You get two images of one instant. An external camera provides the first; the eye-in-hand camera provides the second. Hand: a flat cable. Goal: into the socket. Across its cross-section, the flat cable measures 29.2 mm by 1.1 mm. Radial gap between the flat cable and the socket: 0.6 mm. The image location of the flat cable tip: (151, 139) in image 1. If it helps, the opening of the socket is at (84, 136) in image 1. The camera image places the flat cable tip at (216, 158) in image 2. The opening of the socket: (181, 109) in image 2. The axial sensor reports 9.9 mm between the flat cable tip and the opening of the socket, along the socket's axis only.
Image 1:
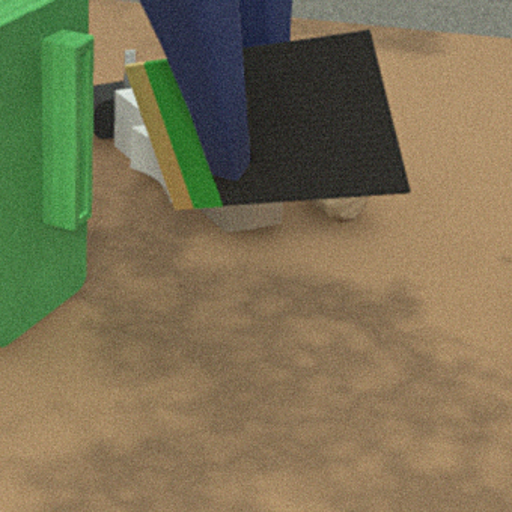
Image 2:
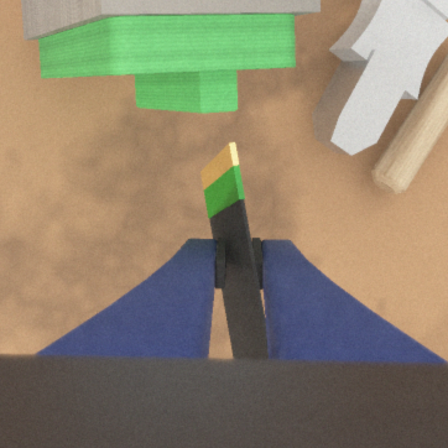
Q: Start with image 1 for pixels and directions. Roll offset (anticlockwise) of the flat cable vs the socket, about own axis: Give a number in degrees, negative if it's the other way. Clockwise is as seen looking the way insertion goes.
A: 11
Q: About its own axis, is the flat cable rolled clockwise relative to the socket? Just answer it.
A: No
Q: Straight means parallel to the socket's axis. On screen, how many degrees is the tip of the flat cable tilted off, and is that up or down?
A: 16°, down
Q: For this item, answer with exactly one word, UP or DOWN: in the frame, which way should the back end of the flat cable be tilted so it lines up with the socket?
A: DOWN
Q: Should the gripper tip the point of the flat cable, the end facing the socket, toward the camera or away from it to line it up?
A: Toward the camera
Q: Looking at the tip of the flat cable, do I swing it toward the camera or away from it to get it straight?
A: Toward
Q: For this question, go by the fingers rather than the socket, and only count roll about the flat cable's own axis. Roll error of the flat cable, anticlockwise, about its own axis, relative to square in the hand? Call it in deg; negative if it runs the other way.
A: -13
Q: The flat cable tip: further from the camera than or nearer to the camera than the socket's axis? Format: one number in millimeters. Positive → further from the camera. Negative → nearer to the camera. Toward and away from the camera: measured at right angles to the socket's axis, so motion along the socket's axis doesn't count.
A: 6.6
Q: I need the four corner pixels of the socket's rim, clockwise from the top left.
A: (81, 55), (88, 51), (87, 211), (80, 216)
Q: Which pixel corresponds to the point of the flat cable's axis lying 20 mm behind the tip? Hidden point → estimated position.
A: (250, 128)
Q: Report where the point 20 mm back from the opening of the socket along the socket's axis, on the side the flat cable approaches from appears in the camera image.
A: (183, 159)
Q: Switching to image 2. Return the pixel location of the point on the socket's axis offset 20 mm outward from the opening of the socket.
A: (186, 214)
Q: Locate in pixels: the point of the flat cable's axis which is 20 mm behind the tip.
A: (234, 261)
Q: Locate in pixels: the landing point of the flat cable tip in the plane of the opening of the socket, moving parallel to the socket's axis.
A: (214, 107)
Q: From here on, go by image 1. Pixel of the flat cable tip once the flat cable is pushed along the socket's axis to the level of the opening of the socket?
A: (104, 128)
